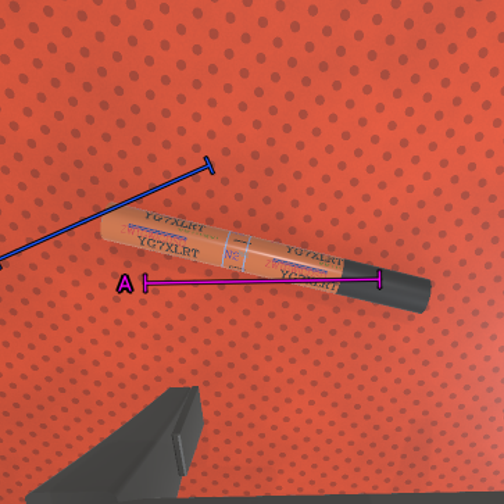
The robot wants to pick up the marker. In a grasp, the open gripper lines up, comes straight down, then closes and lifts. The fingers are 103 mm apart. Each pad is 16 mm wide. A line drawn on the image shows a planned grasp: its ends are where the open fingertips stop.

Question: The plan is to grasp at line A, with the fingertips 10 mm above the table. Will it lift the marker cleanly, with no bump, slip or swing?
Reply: No
